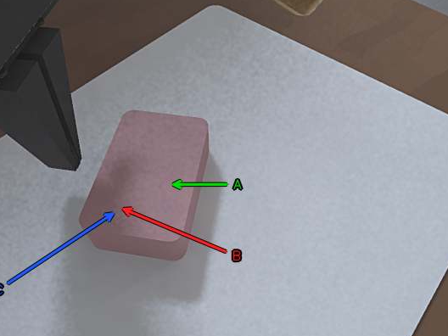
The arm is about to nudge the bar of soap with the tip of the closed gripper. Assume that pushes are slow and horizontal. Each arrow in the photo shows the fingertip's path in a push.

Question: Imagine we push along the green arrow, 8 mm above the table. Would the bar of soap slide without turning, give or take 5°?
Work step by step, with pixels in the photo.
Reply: The push goes from (226, 184) to (173, 184).
In the photo, it goes mostly left.
The center of mass is at (152, 179). Projected to the push's height, it's at (153, 184).
The push's line passes through the center of mass.
Pushing left, through the center of mass, slides it with almost no turn.
Answer: Yes.
